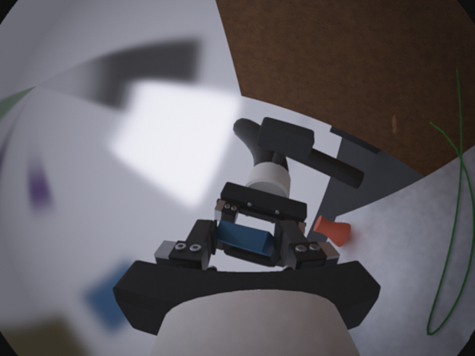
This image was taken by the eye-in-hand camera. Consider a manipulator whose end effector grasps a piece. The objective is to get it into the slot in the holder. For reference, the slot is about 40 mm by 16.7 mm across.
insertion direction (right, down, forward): [0.00, 0.49, 0.87]
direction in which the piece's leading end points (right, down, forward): [0.36, 0.49, 0.79]
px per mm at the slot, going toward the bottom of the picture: 1.0
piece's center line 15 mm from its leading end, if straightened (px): [253, 239]

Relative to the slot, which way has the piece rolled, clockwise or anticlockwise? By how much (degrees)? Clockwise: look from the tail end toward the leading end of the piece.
1 deg clockwise
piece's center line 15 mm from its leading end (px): [246, 239]
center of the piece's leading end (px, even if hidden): [251, 242]
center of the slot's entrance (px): [253, 246]

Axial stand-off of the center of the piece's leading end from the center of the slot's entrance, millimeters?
Unclear from nearly end-on: roughly 14 to 33 mm. A side view would help.

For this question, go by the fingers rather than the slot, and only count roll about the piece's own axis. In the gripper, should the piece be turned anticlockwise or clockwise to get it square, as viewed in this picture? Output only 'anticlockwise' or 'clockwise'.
anticlockwise

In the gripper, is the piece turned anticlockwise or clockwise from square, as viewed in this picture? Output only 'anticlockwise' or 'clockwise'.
clockwise

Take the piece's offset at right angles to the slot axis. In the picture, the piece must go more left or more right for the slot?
More right

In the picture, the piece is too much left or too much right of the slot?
Too much left

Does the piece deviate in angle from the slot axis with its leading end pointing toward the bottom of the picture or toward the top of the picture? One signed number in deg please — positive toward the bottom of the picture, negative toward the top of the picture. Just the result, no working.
+2

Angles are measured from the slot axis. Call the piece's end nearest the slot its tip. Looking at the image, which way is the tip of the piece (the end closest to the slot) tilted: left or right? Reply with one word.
right

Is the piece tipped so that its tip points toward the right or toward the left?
Its tip points toward the right.
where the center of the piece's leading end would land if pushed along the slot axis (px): [249, 246]
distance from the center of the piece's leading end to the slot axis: 3.5 mm
